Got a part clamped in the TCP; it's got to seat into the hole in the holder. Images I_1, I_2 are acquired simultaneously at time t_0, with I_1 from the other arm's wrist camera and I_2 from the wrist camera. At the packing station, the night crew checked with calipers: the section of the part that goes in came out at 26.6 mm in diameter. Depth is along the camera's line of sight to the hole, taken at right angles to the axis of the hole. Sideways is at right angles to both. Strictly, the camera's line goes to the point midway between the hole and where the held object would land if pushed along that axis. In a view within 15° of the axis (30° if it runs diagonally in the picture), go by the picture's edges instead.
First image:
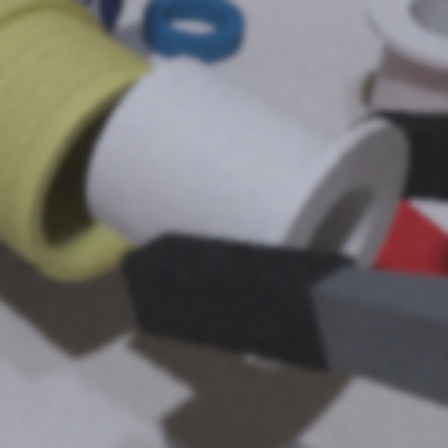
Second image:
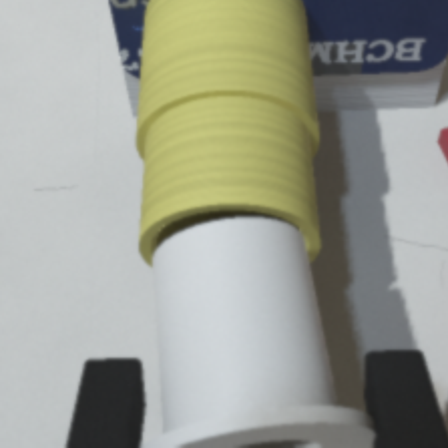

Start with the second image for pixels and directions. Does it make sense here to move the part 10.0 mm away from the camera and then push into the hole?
Not yet. Swing the part's back end 6 degrees left, pivoting on its leading end. Then make that move, and slide it straight in.
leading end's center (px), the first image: [151, 143]
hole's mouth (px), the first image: [118, 180]
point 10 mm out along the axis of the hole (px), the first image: [166, 214]
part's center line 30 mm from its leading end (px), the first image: [326, 245]
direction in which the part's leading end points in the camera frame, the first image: [-0.79, -0.43, 0.43]
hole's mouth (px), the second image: [229, 248]
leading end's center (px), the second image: [229, 253]
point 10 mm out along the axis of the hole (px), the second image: [230, 302]
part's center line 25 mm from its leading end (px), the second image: [250, 413]
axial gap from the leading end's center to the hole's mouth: 5.7 mm
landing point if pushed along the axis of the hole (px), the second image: [228, 223]
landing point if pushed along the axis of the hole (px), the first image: [123, 124]
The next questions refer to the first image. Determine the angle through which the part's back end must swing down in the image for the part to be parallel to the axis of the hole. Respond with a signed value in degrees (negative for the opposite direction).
3
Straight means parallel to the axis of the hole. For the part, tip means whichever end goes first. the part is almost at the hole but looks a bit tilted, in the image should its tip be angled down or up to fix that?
its tip should be angled up.
